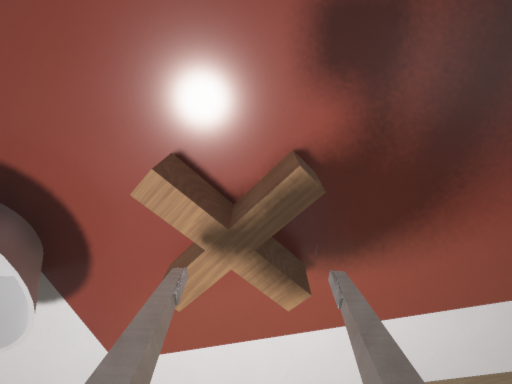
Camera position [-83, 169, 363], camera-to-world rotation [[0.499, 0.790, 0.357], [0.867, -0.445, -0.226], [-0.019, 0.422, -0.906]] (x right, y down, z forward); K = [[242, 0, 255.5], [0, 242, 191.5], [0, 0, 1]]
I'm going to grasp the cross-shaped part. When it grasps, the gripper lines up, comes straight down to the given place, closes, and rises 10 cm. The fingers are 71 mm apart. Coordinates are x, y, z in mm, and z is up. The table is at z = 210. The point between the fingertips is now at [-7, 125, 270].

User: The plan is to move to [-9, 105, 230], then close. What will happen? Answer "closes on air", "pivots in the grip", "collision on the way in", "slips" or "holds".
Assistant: holds
